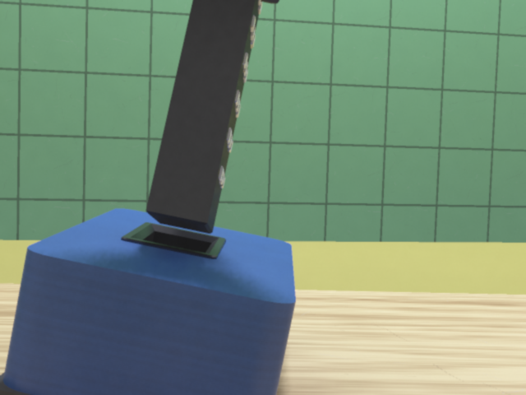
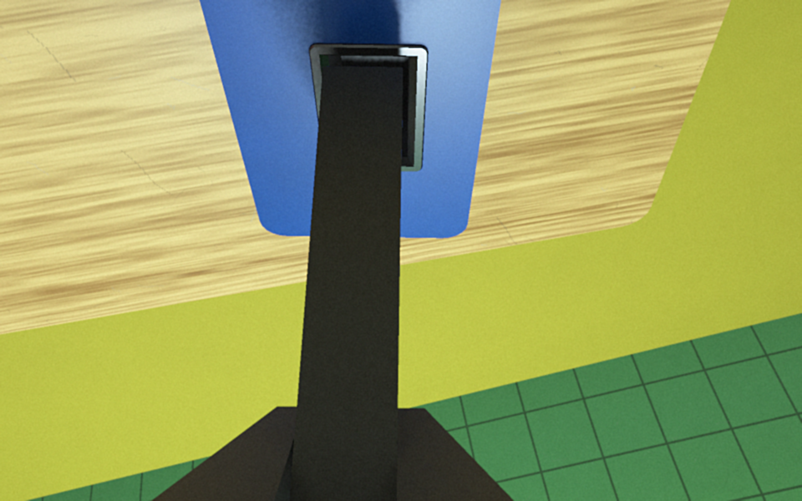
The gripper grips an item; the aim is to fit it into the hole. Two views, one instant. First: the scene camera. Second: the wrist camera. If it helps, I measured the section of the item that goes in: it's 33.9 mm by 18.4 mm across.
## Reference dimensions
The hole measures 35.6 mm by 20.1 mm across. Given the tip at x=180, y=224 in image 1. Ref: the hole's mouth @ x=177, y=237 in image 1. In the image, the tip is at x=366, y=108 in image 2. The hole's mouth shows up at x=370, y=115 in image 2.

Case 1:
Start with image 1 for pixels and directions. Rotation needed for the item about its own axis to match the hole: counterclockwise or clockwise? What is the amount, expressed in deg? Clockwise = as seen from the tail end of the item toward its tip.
0°

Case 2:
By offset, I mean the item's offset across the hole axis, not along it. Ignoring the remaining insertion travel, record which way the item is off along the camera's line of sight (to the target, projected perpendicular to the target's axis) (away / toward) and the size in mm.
Toward, 7.2 mm

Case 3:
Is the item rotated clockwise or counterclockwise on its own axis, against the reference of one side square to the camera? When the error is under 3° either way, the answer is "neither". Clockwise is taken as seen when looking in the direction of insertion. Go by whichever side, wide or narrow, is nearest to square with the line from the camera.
Clockwise

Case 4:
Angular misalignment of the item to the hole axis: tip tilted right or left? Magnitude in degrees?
Left, 1°

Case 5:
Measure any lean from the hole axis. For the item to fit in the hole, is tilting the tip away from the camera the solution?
Yes

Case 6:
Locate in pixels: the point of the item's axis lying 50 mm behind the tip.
x=214, y=71

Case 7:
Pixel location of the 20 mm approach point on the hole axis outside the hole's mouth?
x=190, y=176

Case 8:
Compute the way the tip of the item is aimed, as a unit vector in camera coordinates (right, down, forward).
[-0.20, 0.97, -0.12]

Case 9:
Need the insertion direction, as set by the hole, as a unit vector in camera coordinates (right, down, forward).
[-0.20, 0.98, 0.08]

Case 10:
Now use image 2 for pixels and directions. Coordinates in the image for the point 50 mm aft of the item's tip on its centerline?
x=358, y=294

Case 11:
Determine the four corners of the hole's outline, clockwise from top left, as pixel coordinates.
x=327, y=60, x=409, y=61, x=407, y=162, x=337, y=161

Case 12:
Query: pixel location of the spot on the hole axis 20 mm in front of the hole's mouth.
x=367, y=171

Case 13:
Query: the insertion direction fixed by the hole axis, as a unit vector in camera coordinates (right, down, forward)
[0.01, -0.81, 0.58]

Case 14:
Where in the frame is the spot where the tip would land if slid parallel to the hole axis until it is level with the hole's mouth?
x=366, y=94

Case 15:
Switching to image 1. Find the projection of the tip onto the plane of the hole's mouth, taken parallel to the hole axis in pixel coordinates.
x=177, y=240
